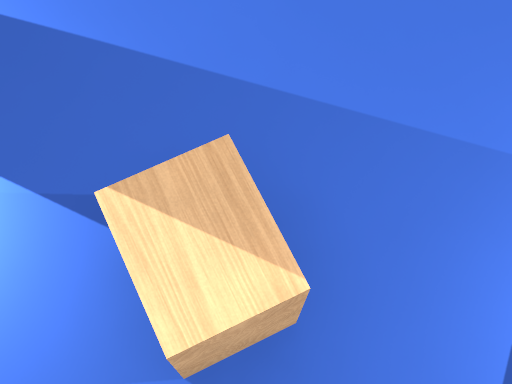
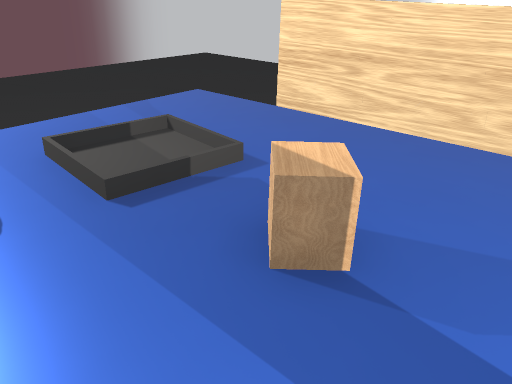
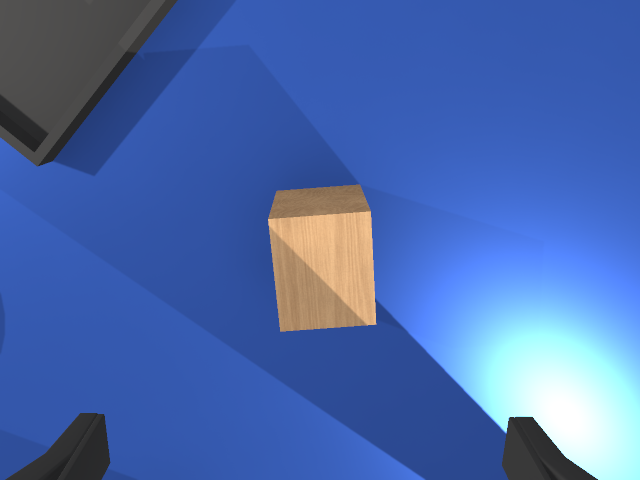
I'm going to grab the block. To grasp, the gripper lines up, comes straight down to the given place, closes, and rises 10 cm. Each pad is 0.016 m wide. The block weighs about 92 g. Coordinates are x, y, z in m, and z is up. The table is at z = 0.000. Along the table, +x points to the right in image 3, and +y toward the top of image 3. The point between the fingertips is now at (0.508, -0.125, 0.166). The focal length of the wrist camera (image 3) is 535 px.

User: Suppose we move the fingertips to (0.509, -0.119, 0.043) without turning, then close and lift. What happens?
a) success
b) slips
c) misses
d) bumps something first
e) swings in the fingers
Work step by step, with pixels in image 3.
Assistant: Open fingertips: (199, 262) and (423, 265)
Their height above the table: 0.043 m
Way in: clear.
The fingers overlap it by 0.015 m from their tips.
Width at the pads: 0.046 m
Once gripped, the pads press on it head-on.
Weight: about 92 g
Center of mass: (322, 252), 0.001 m horizontally from the middle of where it's gripped
The pads can hold that.
Answer: a
